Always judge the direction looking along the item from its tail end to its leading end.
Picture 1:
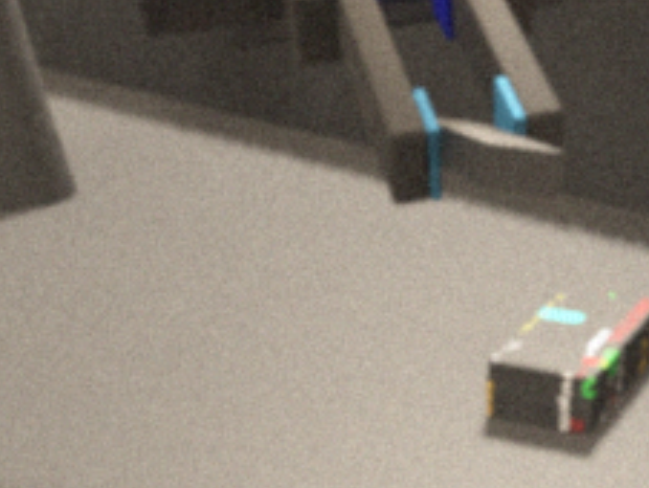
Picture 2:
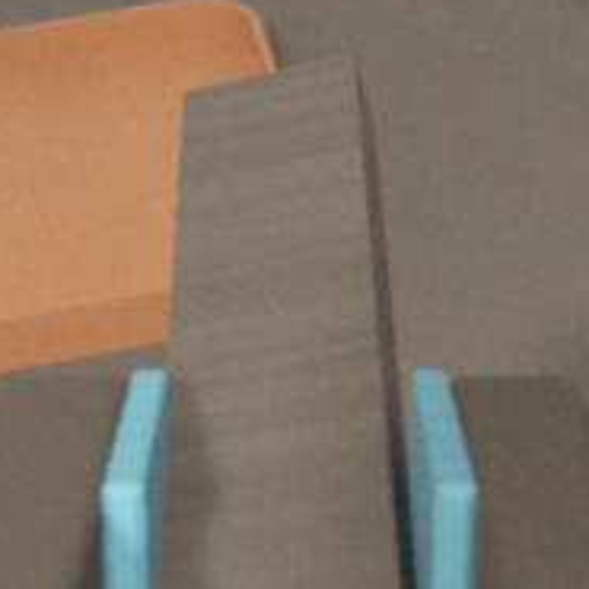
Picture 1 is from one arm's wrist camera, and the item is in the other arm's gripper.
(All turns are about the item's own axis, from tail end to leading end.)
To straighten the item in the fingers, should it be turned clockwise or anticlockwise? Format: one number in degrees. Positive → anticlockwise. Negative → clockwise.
-15
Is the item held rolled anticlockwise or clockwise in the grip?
Anticlockwise
